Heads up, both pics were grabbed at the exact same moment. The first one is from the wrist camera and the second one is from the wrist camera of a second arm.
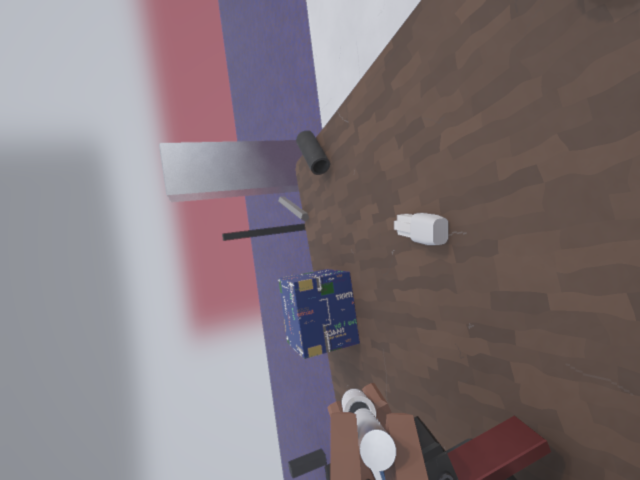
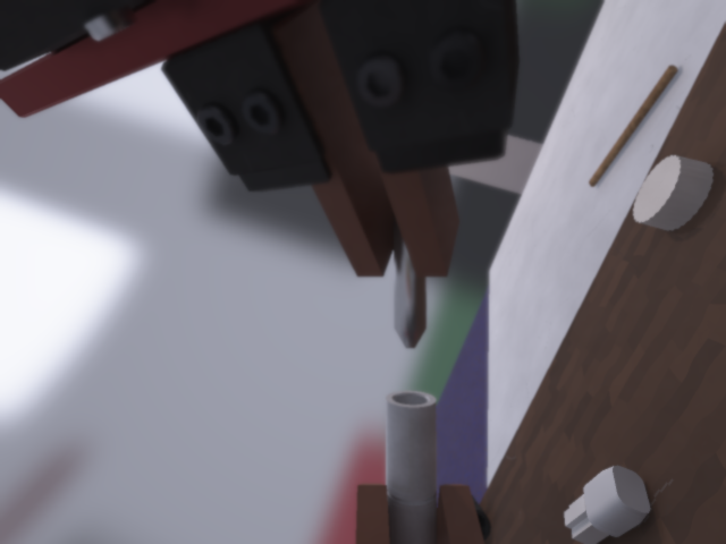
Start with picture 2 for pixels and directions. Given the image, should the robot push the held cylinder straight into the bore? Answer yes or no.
Yes. It's lined up and straight, so push it straight in.
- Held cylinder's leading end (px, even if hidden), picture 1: [362, 419]
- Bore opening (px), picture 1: [359, 413]
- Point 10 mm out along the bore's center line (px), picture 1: [362, 419]
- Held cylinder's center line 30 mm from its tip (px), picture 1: [375, 445]
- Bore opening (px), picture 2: [410, 398]
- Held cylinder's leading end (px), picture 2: [410, 347]
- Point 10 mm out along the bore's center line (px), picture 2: [410, 346]
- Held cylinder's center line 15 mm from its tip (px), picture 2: [409, 270]
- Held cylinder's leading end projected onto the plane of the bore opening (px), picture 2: [410, 398]
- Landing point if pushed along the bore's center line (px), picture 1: [360, 413]
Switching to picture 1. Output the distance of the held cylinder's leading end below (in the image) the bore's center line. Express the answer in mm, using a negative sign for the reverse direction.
0
